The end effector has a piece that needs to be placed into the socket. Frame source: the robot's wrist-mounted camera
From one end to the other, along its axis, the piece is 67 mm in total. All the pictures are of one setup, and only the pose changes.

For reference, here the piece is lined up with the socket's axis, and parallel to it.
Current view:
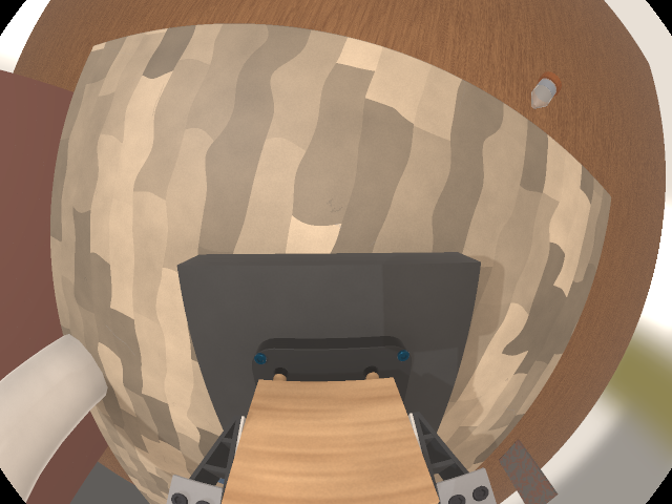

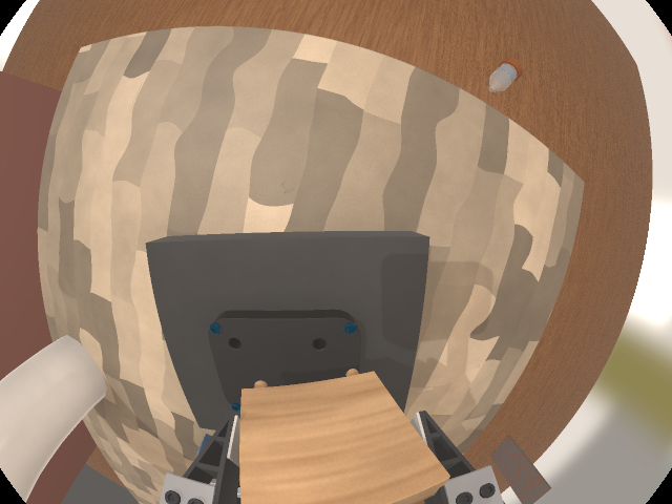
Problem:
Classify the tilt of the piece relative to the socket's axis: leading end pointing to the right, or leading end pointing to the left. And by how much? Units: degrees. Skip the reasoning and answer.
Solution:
Left, 10°

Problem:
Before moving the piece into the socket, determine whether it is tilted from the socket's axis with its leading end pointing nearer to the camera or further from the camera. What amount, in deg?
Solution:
Further, 2°

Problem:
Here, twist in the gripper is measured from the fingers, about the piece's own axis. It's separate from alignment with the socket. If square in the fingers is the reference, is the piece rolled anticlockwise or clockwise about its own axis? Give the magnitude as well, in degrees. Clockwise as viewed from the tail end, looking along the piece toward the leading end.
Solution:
0°

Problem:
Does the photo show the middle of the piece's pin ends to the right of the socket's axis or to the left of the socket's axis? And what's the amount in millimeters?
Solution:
Right, 16 mm

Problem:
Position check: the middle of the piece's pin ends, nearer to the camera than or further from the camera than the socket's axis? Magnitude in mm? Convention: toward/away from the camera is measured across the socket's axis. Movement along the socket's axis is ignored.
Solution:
Further, 8 mm

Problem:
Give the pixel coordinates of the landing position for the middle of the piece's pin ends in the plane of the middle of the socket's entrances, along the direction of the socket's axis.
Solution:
(307, 362)

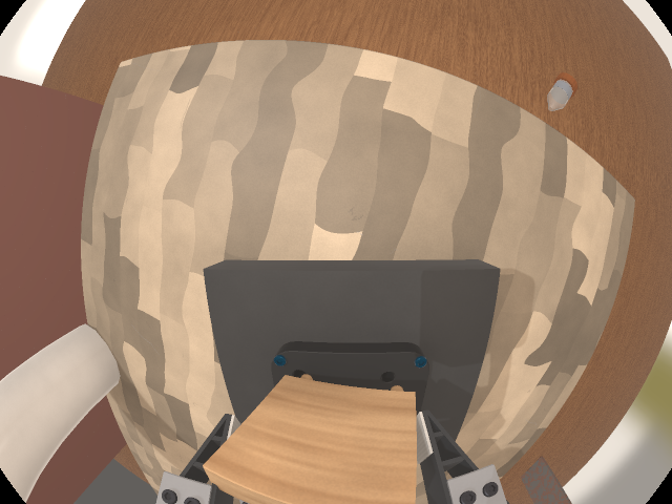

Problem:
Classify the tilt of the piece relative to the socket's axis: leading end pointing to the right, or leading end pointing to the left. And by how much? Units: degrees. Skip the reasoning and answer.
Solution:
Right, 10°

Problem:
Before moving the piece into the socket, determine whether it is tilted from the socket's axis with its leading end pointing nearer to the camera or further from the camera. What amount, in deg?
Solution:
Further, 4°

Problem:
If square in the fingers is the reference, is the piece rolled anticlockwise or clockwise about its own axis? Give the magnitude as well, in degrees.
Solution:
Clockwise, 1°

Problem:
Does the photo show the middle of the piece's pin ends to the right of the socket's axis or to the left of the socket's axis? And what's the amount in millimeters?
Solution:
Right, 4 mm

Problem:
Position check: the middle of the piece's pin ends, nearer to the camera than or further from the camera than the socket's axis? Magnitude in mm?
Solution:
Further, 1 mm

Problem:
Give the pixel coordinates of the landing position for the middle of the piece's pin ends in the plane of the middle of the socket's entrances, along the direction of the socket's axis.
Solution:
(351, 379)

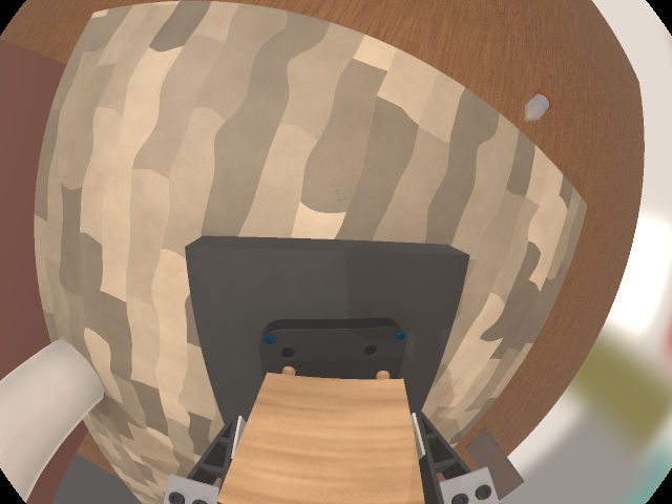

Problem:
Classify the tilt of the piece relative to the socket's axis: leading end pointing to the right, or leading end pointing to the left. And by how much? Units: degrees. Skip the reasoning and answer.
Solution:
Right, 13°

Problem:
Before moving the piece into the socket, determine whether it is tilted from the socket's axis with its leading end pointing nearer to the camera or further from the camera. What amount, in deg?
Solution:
0°

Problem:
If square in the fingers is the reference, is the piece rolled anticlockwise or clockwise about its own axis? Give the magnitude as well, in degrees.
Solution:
0°

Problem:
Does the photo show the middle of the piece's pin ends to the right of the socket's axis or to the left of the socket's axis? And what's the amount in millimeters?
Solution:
0 mm

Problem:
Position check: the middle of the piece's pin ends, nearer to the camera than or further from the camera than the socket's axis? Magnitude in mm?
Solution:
0 mm

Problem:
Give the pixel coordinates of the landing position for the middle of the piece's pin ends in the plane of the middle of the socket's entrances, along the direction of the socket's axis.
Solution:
(330, 352)
